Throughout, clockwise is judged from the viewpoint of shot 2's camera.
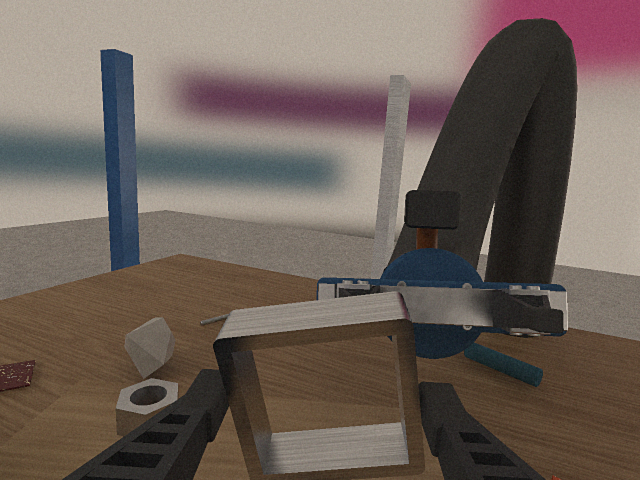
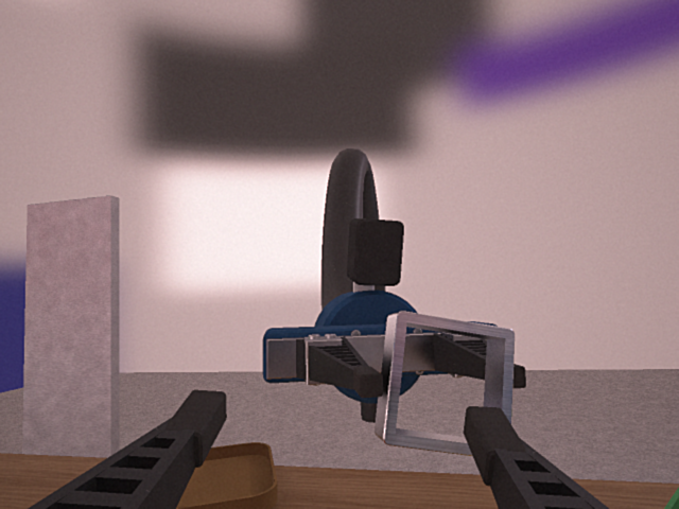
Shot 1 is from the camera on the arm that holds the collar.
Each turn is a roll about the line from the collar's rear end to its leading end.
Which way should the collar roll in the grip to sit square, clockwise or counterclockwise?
Counterclockwise
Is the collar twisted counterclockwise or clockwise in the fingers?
Clockwise
